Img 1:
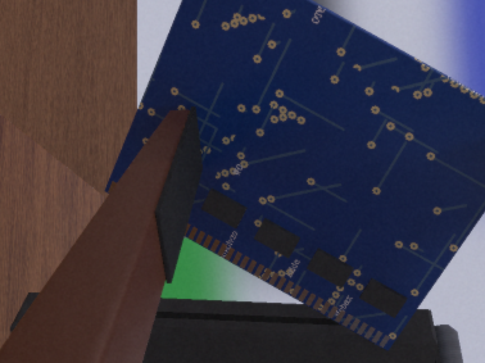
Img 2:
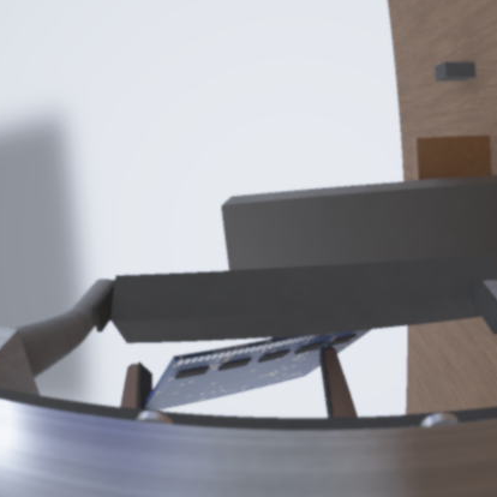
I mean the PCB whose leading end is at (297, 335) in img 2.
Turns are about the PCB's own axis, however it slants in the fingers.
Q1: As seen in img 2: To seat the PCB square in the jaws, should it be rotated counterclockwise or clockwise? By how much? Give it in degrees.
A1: 15.4° clockwise

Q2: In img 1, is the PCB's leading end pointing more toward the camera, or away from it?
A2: Away

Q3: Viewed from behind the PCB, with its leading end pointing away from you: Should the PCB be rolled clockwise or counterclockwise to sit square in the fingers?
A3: Counterclockwise

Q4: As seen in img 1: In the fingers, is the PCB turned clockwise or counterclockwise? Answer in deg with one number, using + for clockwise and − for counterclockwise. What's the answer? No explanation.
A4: 15.4
